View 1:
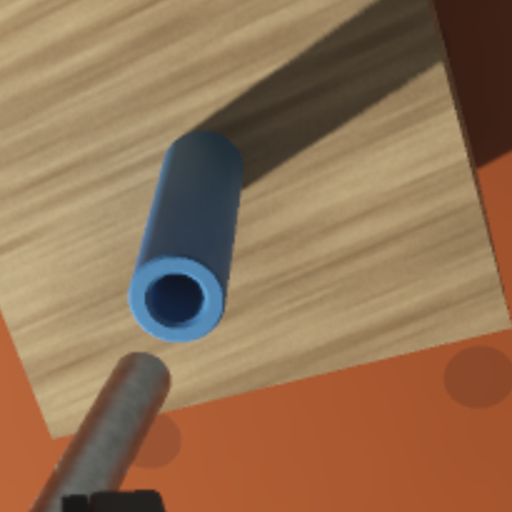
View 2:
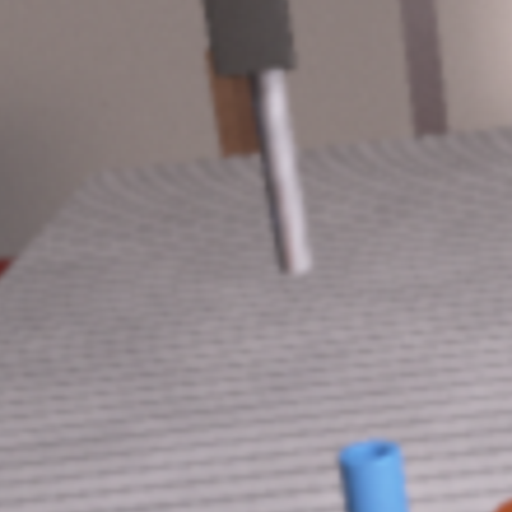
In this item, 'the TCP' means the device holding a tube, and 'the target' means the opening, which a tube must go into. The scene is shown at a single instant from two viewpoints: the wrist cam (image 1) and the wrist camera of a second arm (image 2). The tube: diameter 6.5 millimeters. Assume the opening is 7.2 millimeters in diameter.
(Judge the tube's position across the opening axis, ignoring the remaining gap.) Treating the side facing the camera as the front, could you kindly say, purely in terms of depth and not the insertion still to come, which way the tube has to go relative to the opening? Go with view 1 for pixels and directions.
Toward the back
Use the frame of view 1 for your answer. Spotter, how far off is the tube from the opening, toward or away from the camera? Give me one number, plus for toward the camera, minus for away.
+9.0 mm
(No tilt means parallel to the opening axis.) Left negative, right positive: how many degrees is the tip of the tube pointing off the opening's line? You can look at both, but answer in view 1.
8°
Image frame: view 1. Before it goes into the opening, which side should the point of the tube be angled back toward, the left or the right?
It should be angled back toward the left.
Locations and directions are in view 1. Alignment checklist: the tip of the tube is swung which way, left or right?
right
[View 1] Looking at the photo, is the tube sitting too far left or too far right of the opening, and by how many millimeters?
Too far left, 2.1 mm
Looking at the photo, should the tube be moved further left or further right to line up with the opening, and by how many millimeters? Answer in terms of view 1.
Further right, 2.1 mm
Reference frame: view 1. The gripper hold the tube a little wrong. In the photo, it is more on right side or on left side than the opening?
Left side
